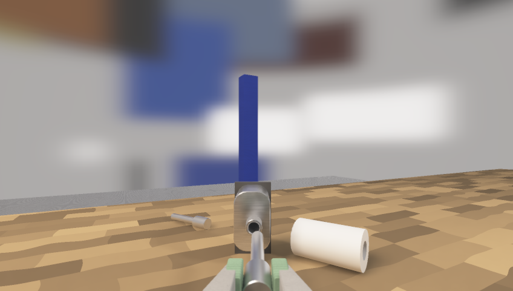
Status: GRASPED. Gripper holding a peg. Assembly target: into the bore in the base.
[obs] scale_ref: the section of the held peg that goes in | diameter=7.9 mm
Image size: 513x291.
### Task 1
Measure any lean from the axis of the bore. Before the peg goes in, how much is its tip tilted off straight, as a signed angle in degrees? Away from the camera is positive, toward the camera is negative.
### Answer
-3°

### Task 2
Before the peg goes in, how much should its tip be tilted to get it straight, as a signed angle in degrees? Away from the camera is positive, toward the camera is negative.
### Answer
+3°

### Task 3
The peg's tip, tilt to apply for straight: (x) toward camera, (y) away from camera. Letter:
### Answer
y

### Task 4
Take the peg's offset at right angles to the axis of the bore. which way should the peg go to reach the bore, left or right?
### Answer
left

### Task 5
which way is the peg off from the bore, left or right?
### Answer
right

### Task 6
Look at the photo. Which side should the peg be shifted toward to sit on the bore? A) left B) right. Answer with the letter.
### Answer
A
